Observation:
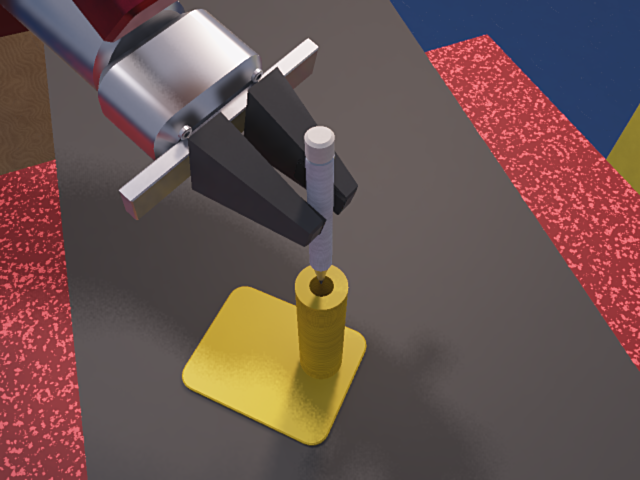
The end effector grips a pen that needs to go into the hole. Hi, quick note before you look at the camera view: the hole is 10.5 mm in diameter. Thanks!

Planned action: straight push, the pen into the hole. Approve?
Yes. It's lined up and straight, so slide it straight in.
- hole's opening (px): (321, 285)
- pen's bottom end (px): (321, 283)
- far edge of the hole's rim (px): (321, 275)
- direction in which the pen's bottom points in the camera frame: [0.01, 0.56, 0.83]
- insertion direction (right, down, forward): [0.00, 0.56, 0.83]
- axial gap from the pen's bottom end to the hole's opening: 2.1 mm
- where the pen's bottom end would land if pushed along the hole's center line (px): (321, 285)
